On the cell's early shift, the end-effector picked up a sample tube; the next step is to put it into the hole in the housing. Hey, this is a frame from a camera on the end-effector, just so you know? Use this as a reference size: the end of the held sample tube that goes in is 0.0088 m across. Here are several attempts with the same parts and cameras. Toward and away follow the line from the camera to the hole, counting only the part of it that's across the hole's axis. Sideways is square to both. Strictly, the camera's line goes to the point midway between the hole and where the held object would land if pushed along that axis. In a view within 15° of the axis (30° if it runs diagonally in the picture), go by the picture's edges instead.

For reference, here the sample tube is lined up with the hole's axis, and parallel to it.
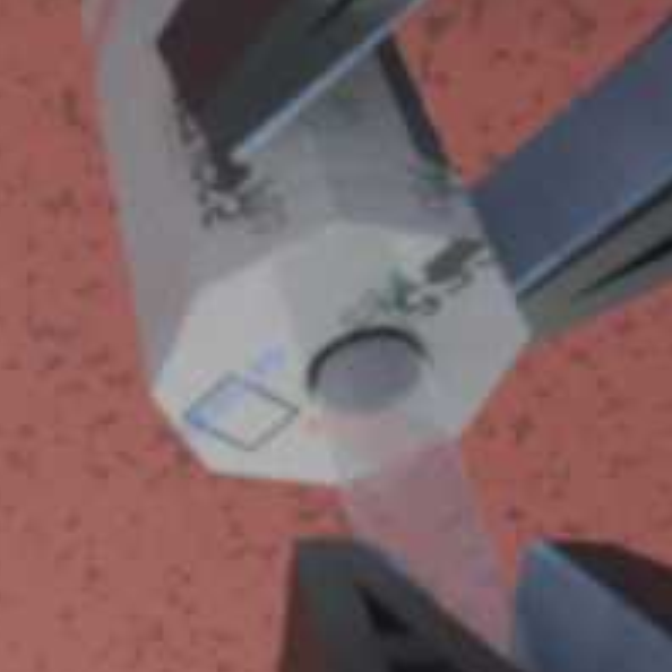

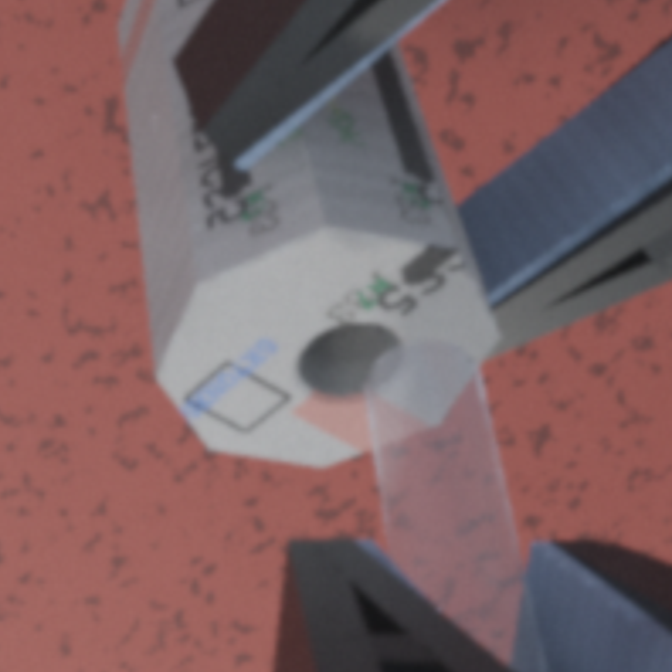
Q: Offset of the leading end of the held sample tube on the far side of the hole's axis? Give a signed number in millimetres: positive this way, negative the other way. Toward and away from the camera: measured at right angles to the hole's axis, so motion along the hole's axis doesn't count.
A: -6
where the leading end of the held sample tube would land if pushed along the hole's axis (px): [398, 297]
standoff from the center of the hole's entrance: 10 mm

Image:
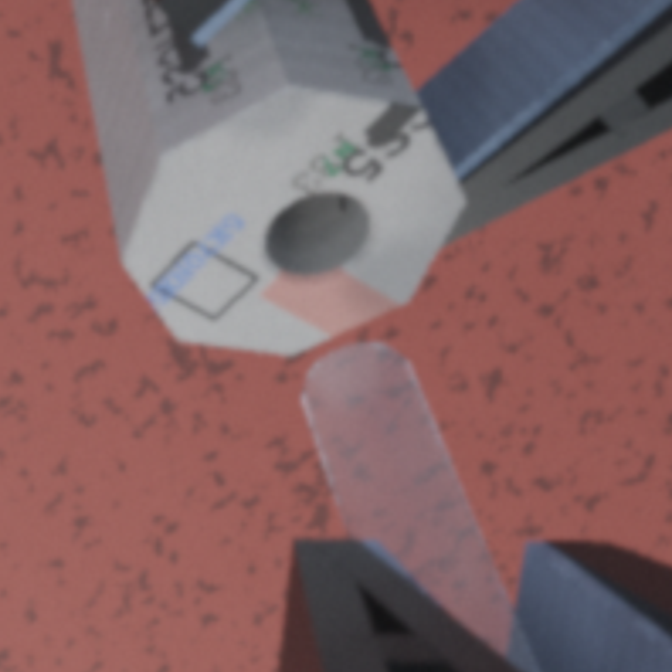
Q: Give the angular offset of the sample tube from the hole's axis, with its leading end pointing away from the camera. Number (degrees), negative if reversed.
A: -1
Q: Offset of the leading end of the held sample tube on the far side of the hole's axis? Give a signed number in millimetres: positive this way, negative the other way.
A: 1
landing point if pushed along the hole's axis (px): [311, 252]
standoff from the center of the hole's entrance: 17 mm

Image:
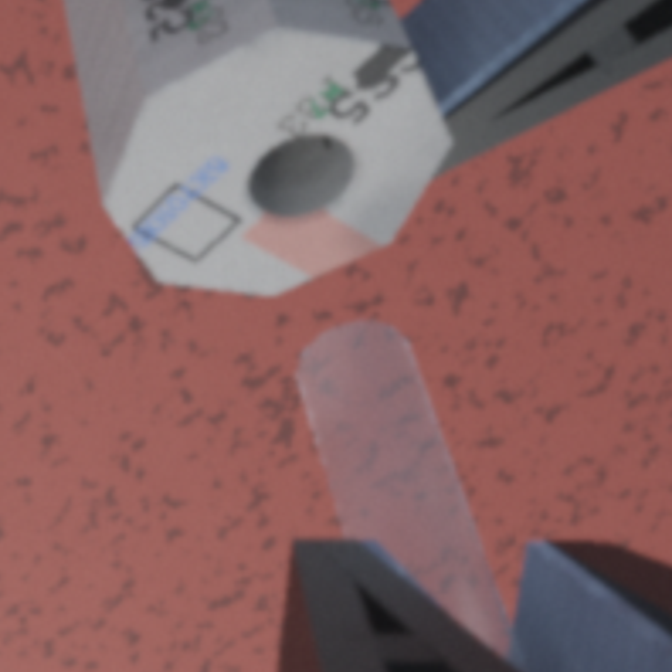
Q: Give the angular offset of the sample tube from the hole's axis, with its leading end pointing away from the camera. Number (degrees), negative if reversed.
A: -4
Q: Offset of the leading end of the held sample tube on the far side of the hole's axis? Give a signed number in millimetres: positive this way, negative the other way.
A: 1
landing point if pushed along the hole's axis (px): [298, 194]
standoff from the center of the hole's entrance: 20 mm

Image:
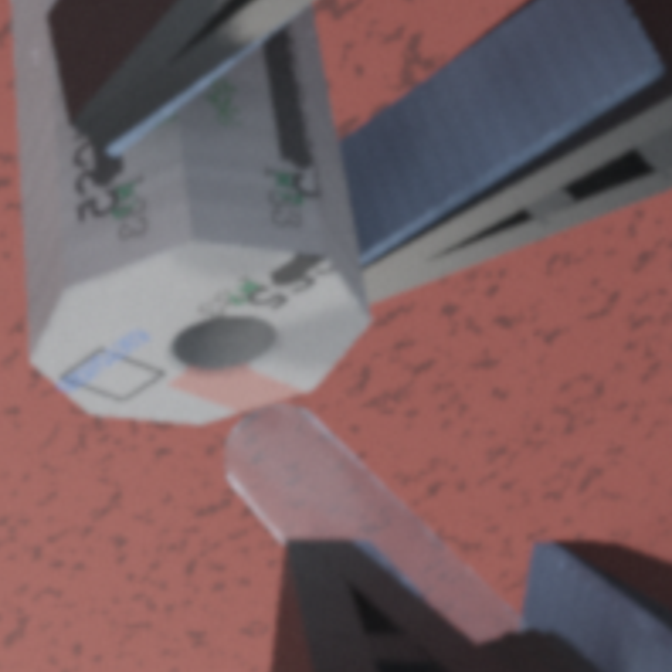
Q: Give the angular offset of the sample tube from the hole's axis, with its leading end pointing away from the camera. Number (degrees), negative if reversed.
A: 28
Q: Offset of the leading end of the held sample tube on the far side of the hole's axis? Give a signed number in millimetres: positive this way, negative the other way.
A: -1
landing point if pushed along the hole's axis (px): [252, 336]
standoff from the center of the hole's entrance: 11 mm

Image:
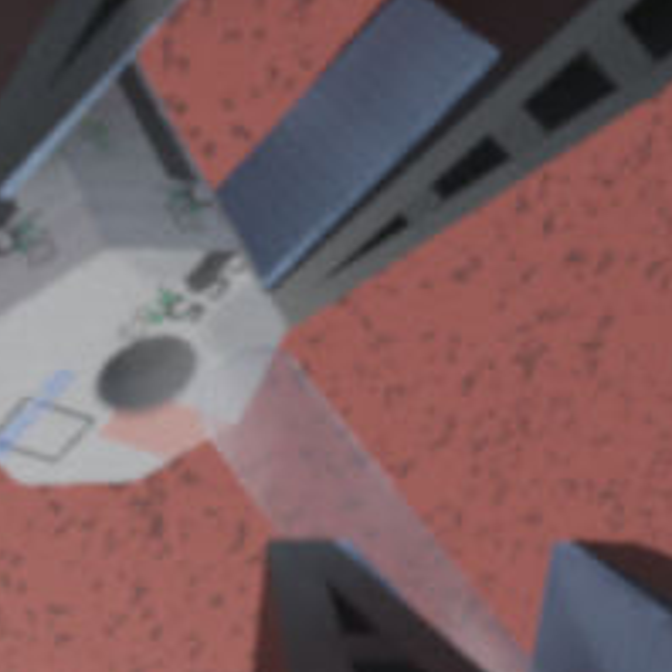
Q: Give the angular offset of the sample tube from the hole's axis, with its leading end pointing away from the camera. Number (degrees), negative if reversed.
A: -5
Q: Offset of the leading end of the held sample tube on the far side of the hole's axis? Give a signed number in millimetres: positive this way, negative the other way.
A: -4
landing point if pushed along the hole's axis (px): [204, 313]
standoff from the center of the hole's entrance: 8 mm

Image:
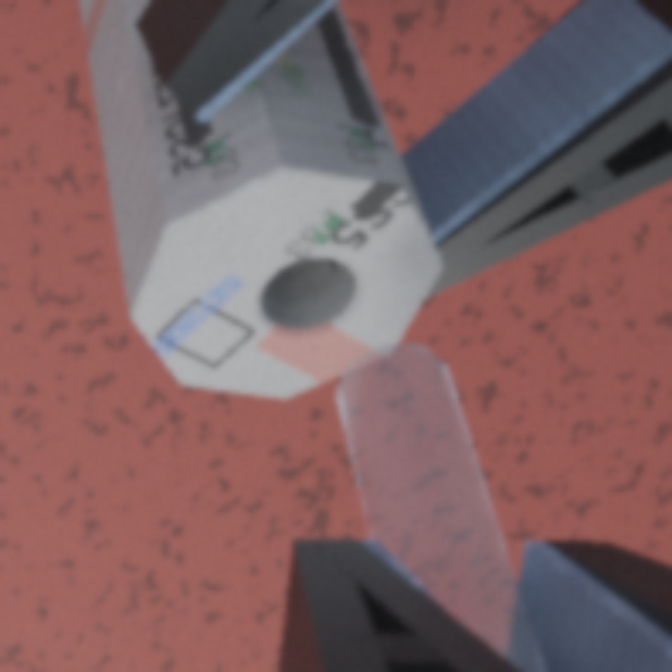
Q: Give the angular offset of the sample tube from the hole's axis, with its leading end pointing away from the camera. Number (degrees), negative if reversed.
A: 2
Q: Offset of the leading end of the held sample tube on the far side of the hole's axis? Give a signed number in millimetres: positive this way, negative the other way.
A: -9
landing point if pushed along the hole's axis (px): [335, 212]
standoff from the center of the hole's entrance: 22 mm

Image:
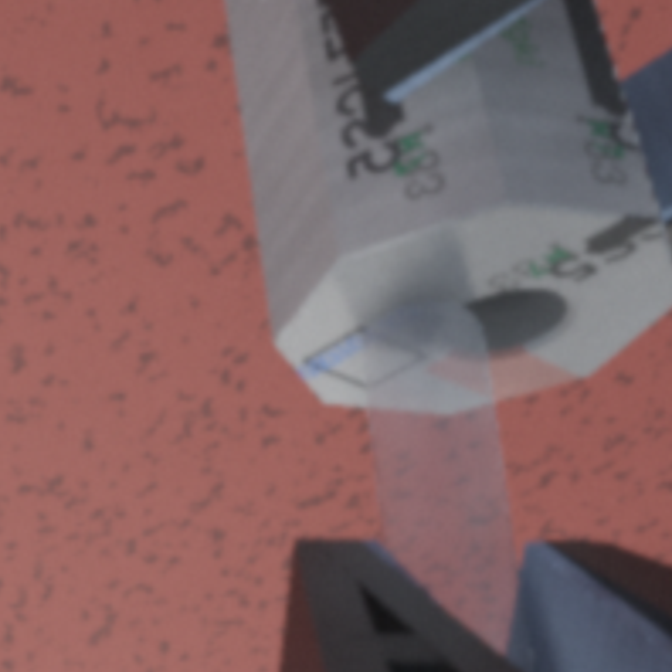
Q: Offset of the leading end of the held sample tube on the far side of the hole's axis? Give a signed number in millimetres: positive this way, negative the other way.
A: -3
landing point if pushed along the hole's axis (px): [419, 325]
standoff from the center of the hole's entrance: 0 mm
